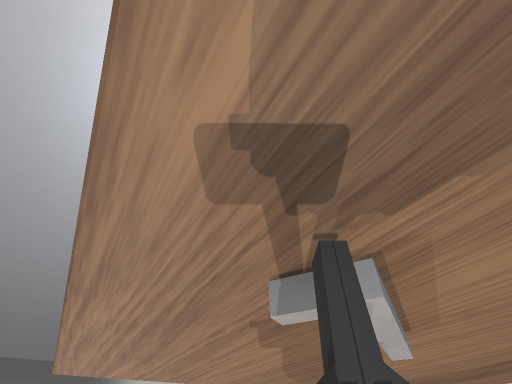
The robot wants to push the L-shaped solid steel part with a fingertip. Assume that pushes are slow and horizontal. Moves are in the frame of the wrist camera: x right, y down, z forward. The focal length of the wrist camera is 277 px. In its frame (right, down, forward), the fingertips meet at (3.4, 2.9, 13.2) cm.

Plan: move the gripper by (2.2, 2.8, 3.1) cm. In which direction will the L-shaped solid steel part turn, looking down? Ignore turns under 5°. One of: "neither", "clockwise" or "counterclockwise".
neither

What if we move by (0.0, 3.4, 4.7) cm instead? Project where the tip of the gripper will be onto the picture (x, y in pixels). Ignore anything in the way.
(309, 289)

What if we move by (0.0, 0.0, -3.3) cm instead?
(352, 273)
